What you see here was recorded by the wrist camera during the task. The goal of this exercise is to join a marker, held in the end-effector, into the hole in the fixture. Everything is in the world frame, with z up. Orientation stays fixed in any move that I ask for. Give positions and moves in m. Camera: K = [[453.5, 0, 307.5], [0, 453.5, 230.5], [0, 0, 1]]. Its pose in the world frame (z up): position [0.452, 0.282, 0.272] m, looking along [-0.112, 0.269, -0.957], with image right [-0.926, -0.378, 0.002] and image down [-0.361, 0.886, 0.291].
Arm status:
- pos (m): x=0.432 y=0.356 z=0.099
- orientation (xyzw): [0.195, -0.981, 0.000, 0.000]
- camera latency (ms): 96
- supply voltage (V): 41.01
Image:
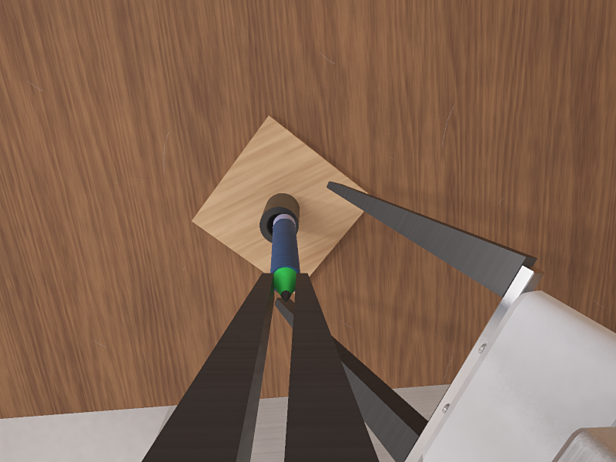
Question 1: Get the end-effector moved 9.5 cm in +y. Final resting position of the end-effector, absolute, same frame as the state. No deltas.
x=0.432 y=0.451 z=0.099
